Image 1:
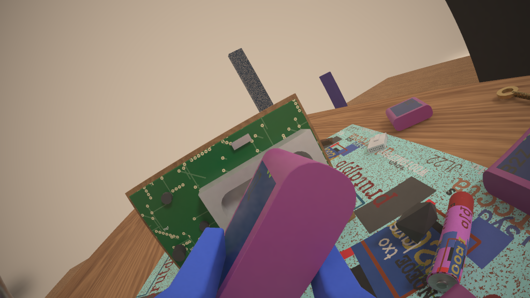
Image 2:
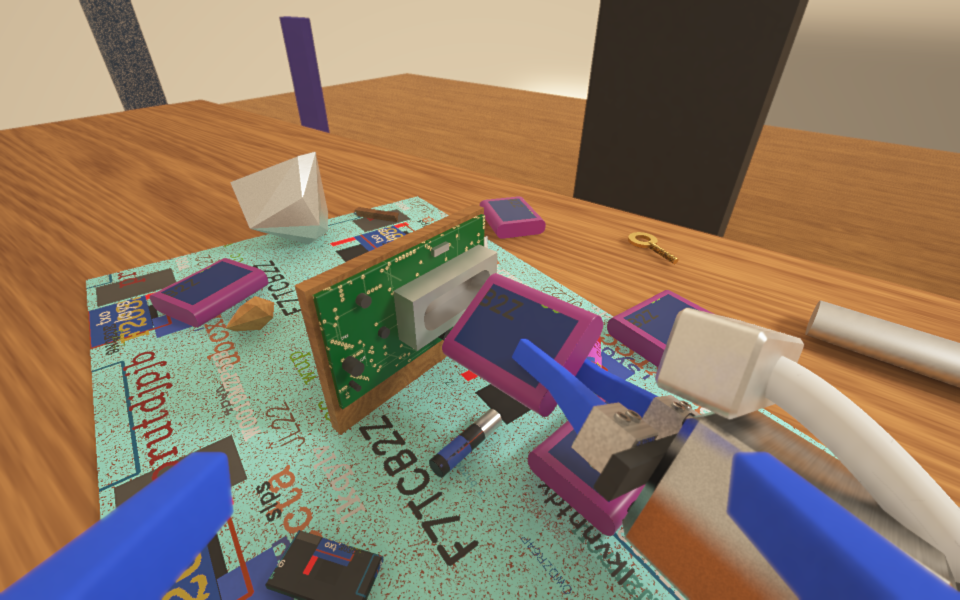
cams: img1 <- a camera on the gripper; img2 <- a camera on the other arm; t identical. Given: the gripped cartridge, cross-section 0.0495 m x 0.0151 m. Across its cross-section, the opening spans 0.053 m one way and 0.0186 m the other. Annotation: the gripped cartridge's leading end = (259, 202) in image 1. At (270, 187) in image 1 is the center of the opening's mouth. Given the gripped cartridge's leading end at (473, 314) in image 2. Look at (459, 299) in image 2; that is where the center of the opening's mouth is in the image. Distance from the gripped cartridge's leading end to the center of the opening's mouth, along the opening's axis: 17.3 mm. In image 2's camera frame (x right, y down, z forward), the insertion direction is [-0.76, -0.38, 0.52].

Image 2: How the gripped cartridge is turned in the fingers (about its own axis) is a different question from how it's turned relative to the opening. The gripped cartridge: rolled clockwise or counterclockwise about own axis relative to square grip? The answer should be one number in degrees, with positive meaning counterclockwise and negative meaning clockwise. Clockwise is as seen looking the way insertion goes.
-27

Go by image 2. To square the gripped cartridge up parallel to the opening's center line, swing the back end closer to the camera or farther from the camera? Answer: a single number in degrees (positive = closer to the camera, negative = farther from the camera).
-7

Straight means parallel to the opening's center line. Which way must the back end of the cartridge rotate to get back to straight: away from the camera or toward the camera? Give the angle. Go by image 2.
Away from the camera, 7°

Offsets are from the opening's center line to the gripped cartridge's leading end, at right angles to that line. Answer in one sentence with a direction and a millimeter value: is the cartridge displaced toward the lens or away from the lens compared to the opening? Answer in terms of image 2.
It is displaced 7.7 mm toward the lens.

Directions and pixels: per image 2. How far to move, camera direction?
7.7 mm away from the camera.

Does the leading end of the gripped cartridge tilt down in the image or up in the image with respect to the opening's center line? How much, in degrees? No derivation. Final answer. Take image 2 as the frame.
0°

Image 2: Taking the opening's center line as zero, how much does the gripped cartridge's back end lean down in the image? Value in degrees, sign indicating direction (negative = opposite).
0

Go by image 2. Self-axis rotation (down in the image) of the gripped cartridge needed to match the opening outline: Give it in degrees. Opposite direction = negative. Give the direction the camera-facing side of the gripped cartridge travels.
-33

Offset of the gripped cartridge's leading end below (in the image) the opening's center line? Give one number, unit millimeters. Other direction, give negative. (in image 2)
3.9
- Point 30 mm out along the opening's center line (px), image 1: (286, 205)
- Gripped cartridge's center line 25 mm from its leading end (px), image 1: (262, 221)
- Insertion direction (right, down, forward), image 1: [-0.18, -0.08, 0.98]
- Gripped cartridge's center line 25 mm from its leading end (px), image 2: (510, 333)
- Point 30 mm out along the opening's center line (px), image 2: (503, 321)
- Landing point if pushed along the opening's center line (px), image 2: (448, 302)
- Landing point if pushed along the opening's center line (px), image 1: (253, 192)
